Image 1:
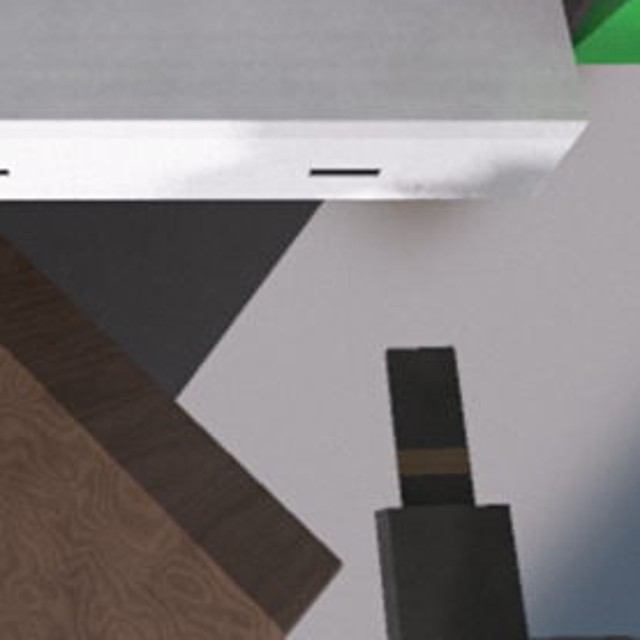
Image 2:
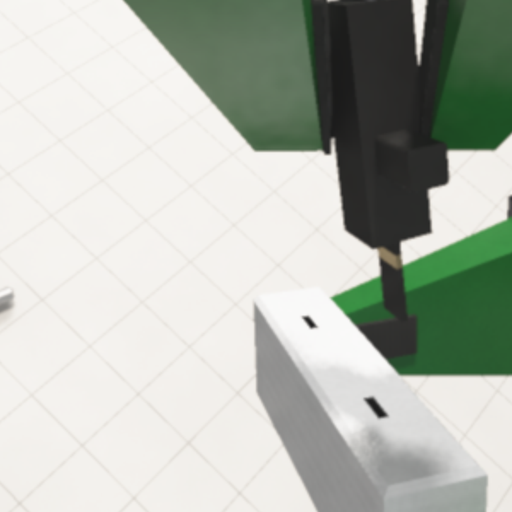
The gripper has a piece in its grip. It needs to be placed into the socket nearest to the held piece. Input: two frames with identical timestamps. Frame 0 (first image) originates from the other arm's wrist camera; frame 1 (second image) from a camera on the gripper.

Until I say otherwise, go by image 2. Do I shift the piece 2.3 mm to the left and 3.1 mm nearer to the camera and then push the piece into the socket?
Not yet. That move goes the wrong way. Swing the piece's back end 6 degrees to the right and 4 degrees further from the camera, pivoting on its tip. Twist it 4 degrees clockwise, as seen from its back end. Shift the piece 2.3 mm to the left and 3.1 mm further from the camera. Then push it straight in.
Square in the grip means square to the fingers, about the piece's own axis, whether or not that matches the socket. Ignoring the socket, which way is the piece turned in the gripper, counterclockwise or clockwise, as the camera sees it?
It's turned counterclockwise in the gripper.
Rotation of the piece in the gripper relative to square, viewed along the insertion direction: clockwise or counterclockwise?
Counterclockwise
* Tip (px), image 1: (419, 347)
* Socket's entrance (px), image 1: (344, 173)
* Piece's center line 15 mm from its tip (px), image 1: (448, 591)
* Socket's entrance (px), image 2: (375, 407)
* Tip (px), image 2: (395, 314)
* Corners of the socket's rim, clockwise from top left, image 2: (364, 398), (372, 397), (387, 416), (379, 417)
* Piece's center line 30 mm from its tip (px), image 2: (369, 51)
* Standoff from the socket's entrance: 13.5 mm
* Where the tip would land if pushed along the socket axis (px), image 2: (394, 420)
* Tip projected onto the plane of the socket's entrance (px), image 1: (396, 167)
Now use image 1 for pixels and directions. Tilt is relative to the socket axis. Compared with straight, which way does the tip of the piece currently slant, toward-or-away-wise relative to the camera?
Toward the camera
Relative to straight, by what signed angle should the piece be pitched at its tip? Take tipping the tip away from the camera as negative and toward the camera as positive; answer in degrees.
-7°
